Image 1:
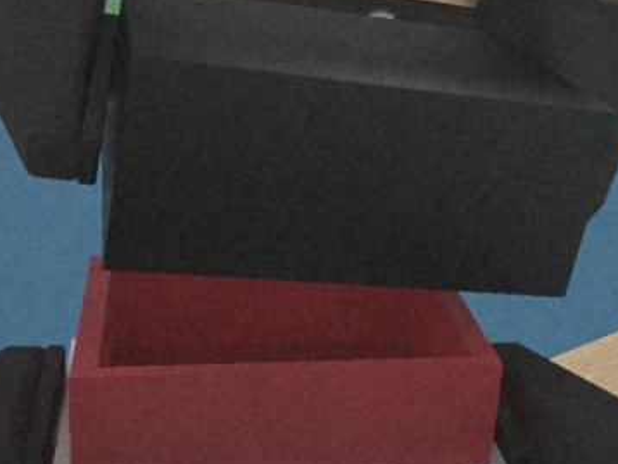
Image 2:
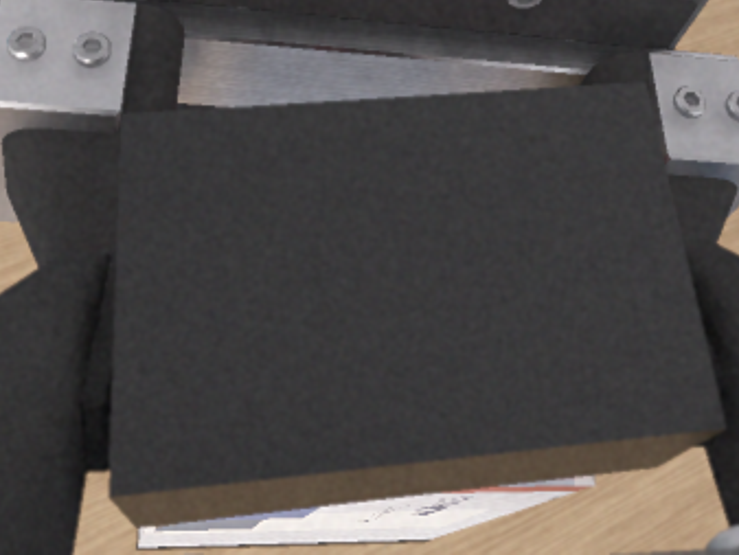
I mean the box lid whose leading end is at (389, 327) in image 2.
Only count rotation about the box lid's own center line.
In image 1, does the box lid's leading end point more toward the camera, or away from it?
away

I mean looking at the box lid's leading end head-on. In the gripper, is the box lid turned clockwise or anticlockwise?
clockwise
